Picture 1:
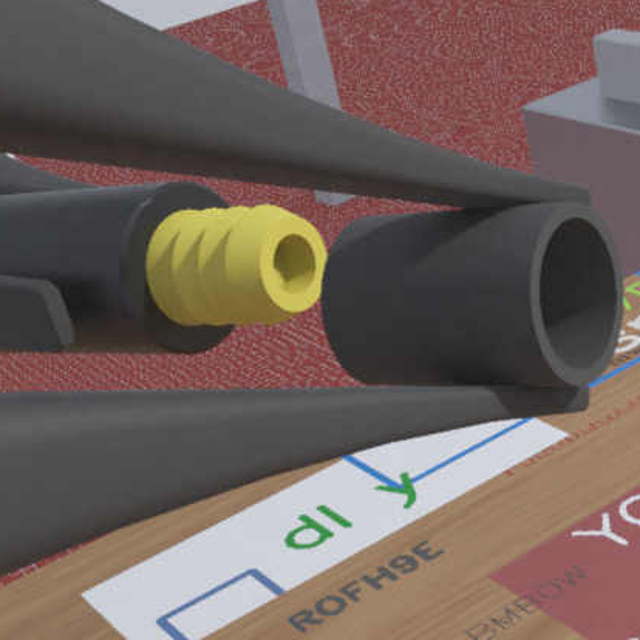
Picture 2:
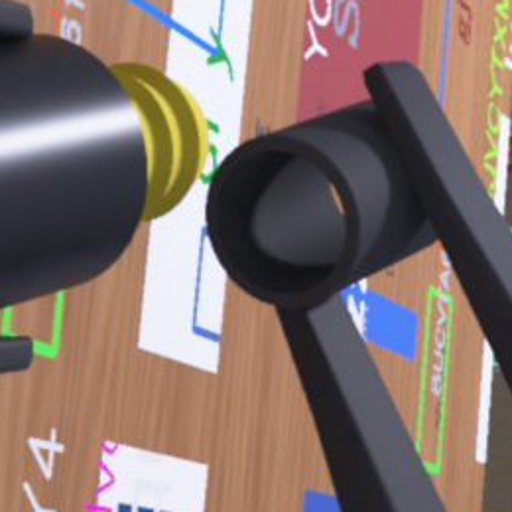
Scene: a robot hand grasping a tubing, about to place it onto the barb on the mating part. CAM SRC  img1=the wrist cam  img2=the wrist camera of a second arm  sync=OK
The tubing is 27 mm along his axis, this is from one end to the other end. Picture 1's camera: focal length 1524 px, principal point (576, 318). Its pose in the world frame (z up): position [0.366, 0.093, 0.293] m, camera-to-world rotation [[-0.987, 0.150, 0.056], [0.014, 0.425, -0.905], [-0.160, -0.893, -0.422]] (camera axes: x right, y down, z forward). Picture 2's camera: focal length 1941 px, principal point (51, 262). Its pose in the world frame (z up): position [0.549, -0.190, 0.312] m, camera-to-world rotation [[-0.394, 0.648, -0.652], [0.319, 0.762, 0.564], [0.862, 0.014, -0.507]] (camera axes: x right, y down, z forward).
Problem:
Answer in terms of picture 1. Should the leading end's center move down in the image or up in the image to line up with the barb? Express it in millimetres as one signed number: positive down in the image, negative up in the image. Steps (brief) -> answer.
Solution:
Leading end at (374, 300), barb at (294, 264)
Gap along the axis ≈ 22.7 mm
Pushed straight on, it lands at (232, 303)
Its miss has a component of 37.3 px down in the image
Scale that way ≈ 7.99 px/mm
Offset = 37.3 / 7.99 = 4.7 mm
Answer: -4.7
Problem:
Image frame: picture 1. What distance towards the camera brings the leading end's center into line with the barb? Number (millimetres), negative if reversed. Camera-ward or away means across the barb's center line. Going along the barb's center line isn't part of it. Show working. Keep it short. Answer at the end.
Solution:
Picture 1: leading end at (374, 300), barb at (294, 264)
Picture 2: leading end at (279, 222), barb at (157, 137)
Let g be the gap along the axis, d the offset away from picture 1's camera, and s the offset downward in picture 1
s ≈ 4.7 mm
In picture 1 it looks 8.7 mm out along the axis: 0.72 g + 0.69 d - 0.01 s = 8.7
In picture 2 it looks 11.9 mm across the axis (down is positive): -0.97 d + 0.25 s = 11.9
Solving: g = 22.7 mm, d = -11.1 mm
Answer: -11.1
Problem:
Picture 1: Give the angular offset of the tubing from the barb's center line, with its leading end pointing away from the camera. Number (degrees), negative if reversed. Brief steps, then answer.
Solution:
Leading end at (374, 300)
20 mm back along its center line: (522, 295)
If it were straight, that would be at (516, 298)
The difference has a component of 5.5 px farther from the camera
At about 5.43 px/mm, that's 5.5 / 5.43 = 1.0 mm
Its tail end leans asin(1.0 / 20) = 3° that way, so its leading end points closer to the camera
Answer: -3
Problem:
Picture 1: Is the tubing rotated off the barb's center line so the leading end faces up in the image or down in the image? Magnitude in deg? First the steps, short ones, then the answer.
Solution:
Leading end at (374, 300)
20 mm back along its center line: (522, 295)
If it were straight, that would be at (516, 298)
The difference has a component of 2.5 px up in the image
At about 9.34 px/mm, that's 2.5 / 9.34 = 0.3 mm
Its tail end leans asin(0.3 / 20) = 1° that way, so its leading end points down in the image
Answer: down, 1 deg
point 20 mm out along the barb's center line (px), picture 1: (416, 259)
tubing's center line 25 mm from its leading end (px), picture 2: (380, 180)
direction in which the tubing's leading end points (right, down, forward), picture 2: [-0.58, 0.22, -0.79]
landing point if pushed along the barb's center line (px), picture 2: (167, 257)
